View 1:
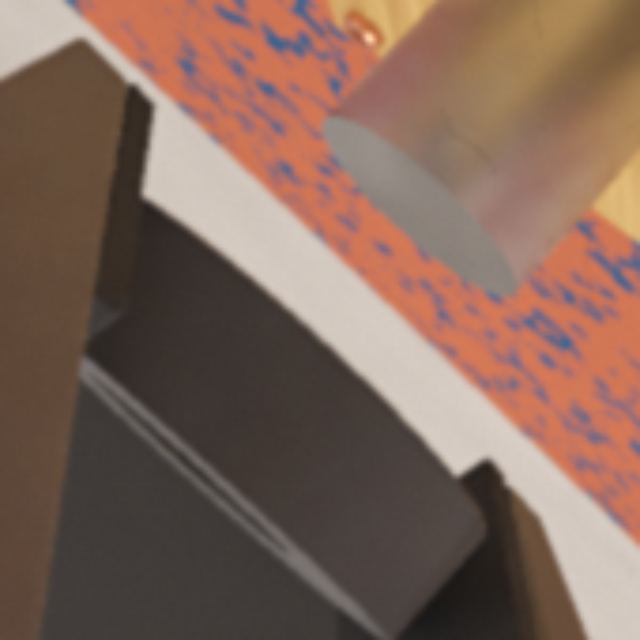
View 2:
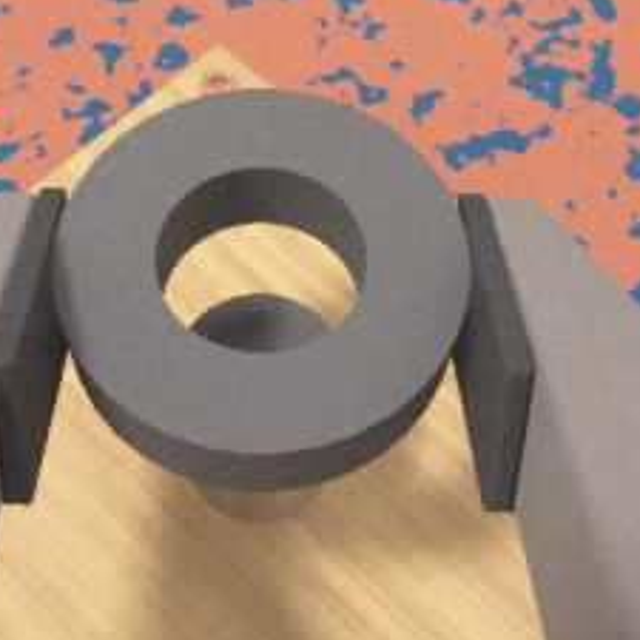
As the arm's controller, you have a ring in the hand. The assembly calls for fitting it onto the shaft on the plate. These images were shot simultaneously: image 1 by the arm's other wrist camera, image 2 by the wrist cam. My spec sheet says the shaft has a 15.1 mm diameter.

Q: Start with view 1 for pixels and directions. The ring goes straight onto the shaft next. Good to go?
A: Yes. It's lined up and straight, so slide it straight on.
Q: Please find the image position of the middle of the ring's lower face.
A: (284, 355)
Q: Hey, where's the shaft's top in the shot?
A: (417, 208)
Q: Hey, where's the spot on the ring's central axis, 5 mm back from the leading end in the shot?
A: (226, 420)
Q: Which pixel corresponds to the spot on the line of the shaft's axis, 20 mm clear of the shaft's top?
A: (186, 462)
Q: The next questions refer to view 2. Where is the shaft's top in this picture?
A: (260, 369)
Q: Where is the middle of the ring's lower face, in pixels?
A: (260, 308)
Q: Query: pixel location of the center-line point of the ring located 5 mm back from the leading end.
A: (260, 277)
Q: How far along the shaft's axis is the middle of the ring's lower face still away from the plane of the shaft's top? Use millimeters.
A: 11.7 mm
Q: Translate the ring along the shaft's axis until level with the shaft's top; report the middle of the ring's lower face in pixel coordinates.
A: (259, 369)
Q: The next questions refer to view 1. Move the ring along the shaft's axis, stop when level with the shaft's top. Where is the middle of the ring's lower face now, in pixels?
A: (418, 208)
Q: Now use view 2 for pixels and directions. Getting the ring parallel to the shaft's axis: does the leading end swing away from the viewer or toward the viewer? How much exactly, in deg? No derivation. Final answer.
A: 0.3° toward
